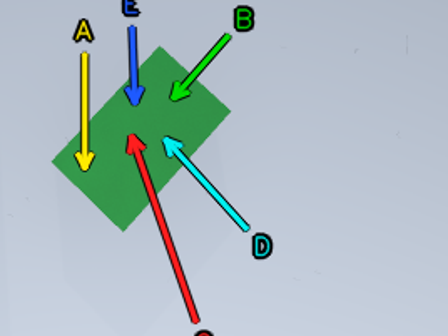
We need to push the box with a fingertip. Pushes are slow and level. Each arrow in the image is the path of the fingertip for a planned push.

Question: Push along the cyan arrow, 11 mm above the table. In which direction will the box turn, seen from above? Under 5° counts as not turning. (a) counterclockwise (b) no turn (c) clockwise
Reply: a
